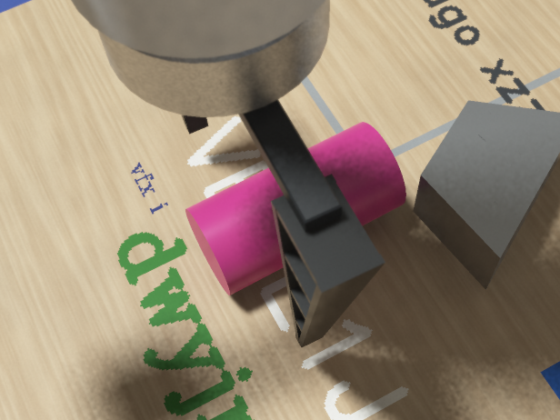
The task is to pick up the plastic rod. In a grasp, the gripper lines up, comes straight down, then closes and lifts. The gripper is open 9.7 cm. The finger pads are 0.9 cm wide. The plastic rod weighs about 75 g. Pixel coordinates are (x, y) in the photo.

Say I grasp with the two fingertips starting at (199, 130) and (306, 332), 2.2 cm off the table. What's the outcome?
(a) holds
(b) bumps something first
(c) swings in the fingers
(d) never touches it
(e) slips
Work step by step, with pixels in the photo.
Way in: clear.
The fingers overlap it by 1.5 cm from their tips.
Width at the pads: 3.6 cm
Once gripped, the pads press on it about 15° from head-on.
Weight: about 75 g
Center of mass: (296, 207), 2.0 cm horizontally from the middle of where it's gripped
The pads can hold that.
Answer: a
